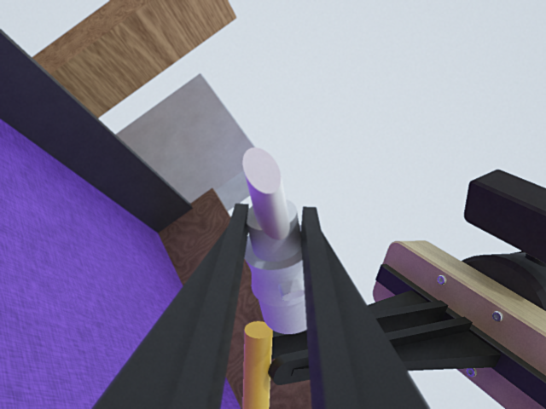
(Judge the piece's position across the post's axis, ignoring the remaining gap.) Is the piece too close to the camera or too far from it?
Too close

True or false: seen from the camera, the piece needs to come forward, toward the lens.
False

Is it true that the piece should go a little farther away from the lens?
Yes

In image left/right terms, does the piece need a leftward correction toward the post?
Yes

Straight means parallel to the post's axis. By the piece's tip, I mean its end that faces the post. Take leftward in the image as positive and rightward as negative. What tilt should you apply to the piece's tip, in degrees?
11°

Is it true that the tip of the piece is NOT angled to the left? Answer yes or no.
yes

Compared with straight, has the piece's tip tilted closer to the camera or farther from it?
Farther from the camera.
